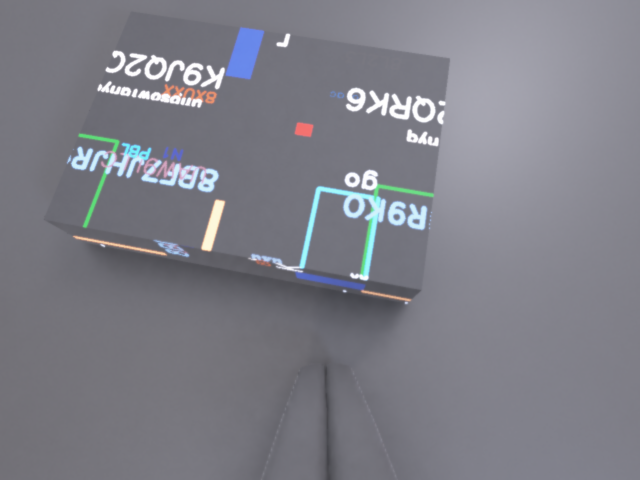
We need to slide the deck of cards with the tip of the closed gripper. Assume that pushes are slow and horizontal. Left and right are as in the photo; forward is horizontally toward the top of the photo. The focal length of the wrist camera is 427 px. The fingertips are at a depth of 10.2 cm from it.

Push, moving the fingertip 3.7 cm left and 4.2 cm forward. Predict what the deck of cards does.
It slides, and turns clockwise by about 20° (seen from above).

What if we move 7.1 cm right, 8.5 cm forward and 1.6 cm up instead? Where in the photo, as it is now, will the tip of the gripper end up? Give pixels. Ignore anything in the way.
[593, 35]
